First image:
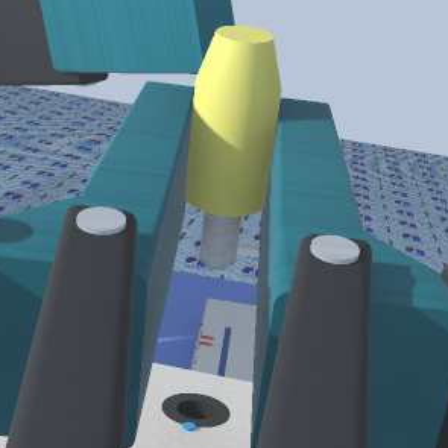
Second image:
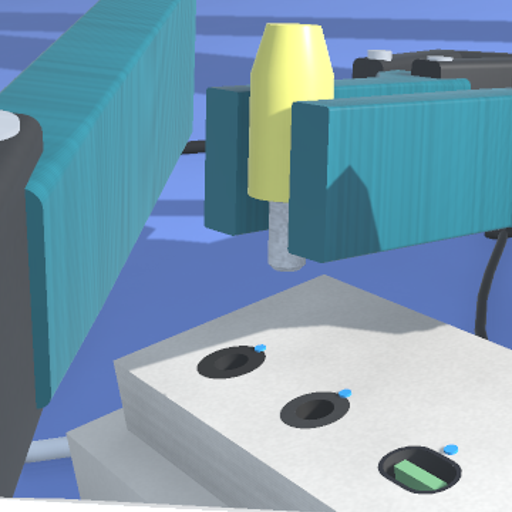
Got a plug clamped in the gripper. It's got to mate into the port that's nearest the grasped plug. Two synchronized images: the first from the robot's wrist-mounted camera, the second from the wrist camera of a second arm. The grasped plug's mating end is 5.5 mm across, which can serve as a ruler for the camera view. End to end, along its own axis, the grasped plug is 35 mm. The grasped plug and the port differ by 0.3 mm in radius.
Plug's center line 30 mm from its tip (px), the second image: [292, 62]
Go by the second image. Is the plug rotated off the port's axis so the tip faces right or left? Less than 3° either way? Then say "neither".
Left
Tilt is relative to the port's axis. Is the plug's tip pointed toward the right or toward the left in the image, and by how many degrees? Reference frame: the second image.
Toward the left, 10°
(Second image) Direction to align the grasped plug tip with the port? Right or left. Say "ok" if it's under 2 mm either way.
ok
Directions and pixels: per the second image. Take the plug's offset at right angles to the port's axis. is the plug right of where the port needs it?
no
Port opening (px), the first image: [195, 409]
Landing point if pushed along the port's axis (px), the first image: [195, 405]
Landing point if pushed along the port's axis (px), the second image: [309, 413]
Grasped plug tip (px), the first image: [217, 263]
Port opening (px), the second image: [314, 409]
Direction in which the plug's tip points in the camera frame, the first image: [-0.11, 0.89, 0.45]
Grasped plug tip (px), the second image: [286, 268]
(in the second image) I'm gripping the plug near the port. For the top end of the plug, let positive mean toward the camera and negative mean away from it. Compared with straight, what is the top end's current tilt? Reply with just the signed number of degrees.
-6
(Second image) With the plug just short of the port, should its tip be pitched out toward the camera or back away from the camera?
Back away from the camera
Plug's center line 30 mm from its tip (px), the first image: [240, 71]
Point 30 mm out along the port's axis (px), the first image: [223, 226]
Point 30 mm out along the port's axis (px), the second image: [287, 225]
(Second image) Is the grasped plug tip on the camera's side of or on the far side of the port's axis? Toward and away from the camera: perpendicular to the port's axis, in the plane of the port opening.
Camera's side
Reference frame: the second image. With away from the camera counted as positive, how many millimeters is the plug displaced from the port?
-1 mm
